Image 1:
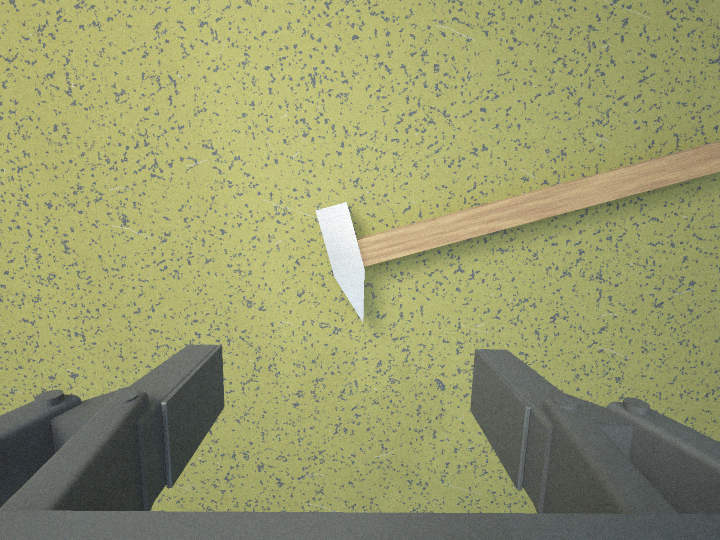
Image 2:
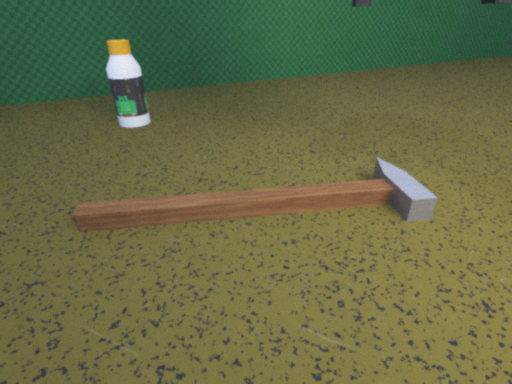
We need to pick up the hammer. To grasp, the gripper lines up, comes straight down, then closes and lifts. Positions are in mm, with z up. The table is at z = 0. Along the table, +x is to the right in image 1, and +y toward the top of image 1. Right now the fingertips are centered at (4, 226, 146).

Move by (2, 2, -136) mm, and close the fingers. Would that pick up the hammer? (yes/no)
yes

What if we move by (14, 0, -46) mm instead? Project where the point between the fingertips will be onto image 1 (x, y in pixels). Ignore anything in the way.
(382, 330)

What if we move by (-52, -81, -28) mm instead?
(227, 528)

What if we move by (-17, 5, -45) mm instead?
(311, 319)
